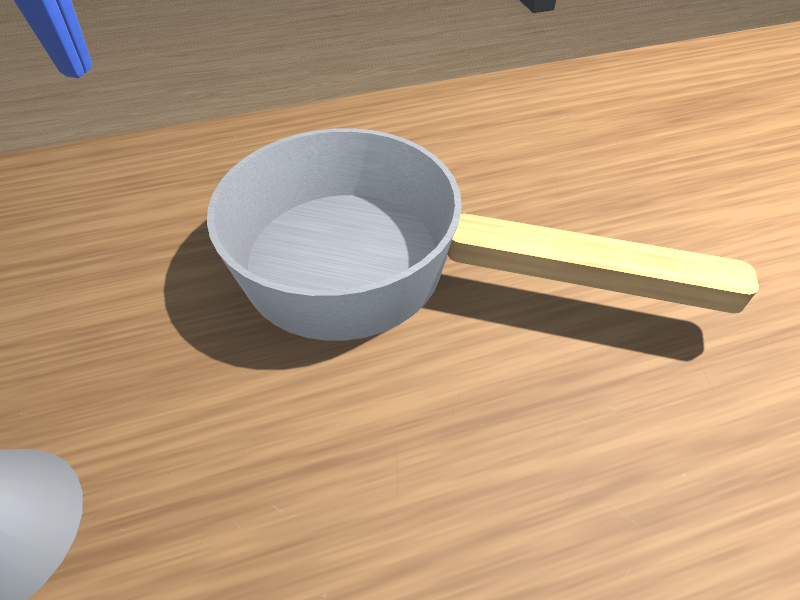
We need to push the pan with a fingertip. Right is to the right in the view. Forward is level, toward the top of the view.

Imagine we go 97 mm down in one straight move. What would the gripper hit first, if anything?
Nothing
